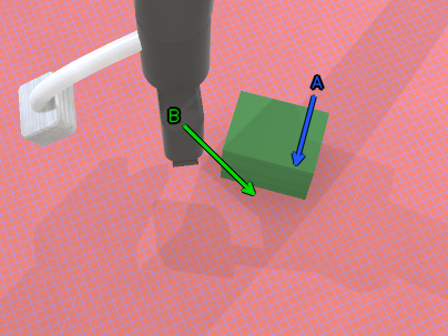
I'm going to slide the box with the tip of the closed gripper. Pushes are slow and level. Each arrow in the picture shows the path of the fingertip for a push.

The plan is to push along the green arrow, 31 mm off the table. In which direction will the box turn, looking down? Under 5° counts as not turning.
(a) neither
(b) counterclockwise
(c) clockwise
b
